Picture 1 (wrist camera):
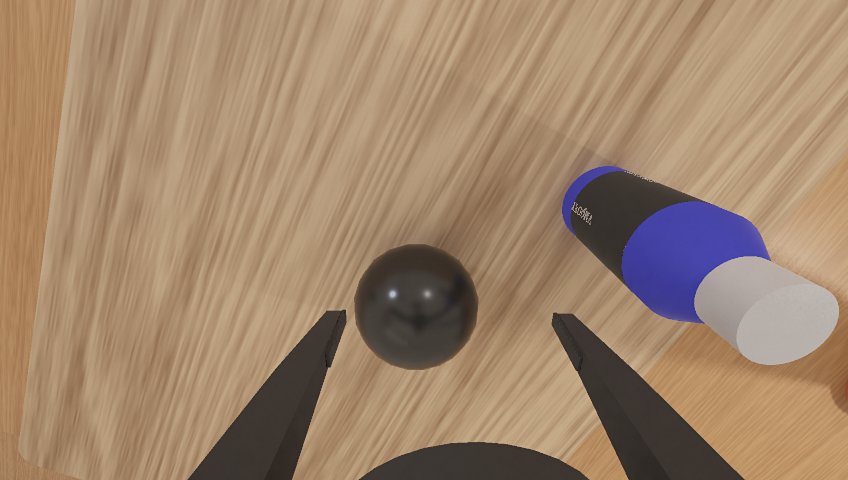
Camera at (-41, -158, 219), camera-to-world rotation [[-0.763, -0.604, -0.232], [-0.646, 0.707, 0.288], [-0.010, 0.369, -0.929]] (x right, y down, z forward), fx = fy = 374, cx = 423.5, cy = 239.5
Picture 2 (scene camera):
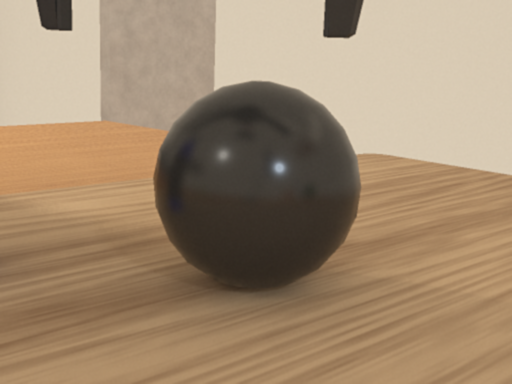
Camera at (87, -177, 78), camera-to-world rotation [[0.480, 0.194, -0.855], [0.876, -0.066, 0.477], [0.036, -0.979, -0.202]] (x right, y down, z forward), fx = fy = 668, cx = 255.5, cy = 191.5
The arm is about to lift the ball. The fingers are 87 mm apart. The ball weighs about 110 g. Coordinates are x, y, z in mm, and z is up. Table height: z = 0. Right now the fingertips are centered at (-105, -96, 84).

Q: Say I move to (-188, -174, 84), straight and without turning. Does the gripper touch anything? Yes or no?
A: Yes

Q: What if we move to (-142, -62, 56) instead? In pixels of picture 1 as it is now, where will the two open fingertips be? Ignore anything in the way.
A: (375, 364) and (535, 366)

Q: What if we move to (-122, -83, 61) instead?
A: (367, 325) and (542, 328)

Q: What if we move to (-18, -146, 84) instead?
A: (221, 72) and (483, 75)

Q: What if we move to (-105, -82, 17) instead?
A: (355, 268) and (500, 270)

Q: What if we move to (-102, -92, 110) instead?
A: (317, 358) and (560, 362)

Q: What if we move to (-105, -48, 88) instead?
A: (281, 389) and (475, 392)

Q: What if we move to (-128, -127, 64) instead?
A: (435, 277) and (623, 279)

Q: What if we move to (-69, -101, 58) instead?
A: (300, 234) and (488, 236)
